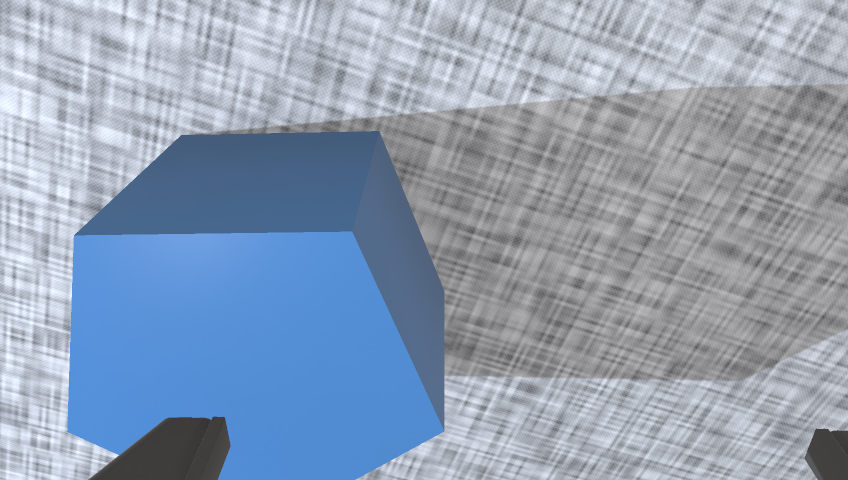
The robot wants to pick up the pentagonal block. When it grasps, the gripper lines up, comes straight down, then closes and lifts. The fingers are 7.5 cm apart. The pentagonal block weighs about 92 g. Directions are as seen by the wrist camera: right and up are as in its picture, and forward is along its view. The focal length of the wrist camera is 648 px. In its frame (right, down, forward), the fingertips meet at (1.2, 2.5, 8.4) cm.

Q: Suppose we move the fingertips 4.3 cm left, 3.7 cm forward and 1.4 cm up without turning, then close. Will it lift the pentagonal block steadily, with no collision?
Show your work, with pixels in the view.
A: Open fingertips: (59, 300) and (457, 306)
Their height above the table: 1.7 cm
Way in: clear.
The fingers overlap it by 2.4 cm from their tips.
Width at the pads: 5.6 cm
Once gripped, the pads press on it about 20° from head-on.
Weight: about 92 g
Center of mass: (274, 308), 0.2 cm horizontally from the middle of where it's gripped
The pads can hold that.
Answer: Yes.
